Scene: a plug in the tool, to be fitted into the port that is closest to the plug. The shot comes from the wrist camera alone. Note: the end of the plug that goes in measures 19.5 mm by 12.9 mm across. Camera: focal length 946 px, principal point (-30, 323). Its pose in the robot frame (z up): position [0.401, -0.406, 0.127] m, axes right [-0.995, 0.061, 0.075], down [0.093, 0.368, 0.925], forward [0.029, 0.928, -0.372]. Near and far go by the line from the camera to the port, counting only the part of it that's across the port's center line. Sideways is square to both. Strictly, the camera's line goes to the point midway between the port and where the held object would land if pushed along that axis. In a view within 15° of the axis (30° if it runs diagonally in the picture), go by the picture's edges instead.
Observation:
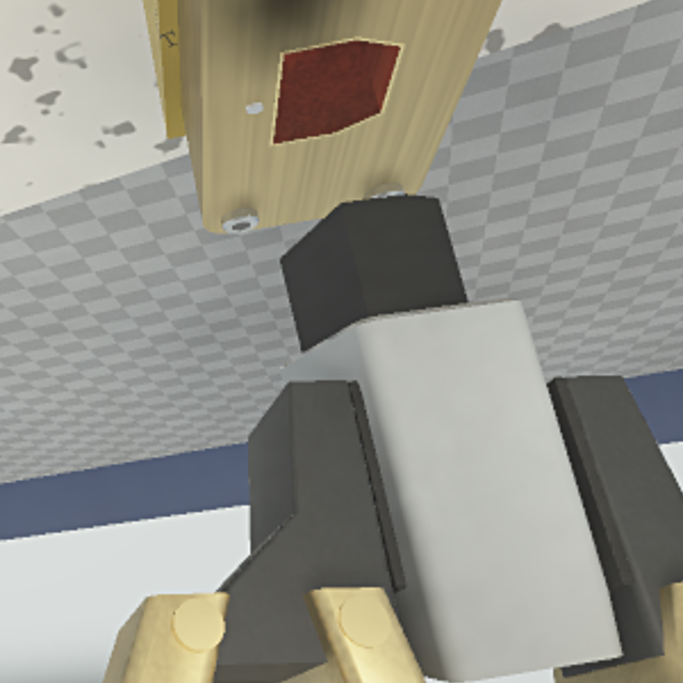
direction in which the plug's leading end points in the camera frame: [-0.15, -0.96, 0.24]
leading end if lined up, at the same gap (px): (364, 209)
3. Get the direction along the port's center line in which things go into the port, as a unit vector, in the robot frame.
[0.00, 0.00, -1.00]
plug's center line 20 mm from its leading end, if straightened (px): (399, 382)
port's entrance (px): (333, 92)
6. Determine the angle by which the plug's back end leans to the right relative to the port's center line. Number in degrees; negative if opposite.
0
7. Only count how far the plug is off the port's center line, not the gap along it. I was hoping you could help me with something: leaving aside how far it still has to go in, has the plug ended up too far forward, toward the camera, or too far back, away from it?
back
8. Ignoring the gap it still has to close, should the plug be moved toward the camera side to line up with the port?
Yes
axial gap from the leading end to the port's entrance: 16.4 mm
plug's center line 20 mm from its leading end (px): (401, 387)
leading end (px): (358, 225)
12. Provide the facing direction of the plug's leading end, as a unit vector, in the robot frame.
[0.07, -0.14, -0.99]
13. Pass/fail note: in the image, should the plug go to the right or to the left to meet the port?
To the right
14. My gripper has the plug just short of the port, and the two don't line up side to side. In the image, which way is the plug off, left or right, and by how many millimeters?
Left, 1.0 mm
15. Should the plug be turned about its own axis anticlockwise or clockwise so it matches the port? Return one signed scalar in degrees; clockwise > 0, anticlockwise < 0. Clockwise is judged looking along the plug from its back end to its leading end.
-14
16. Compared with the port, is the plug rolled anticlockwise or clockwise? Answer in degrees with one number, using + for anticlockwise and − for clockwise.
-14
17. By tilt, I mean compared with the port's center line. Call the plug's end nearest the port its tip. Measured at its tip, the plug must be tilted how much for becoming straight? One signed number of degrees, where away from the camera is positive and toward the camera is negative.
+9°
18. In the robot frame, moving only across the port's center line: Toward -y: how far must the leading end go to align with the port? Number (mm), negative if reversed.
+4.0
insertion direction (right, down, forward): [-0.08, -0.93, 0.37]
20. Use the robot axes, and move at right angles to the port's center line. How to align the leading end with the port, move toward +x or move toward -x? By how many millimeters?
+x, 0.6 mm
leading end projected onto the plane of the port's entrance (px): (329, 110)
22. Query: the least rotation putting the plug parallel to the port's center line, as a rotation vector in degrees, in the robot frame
[8, 4, 0]
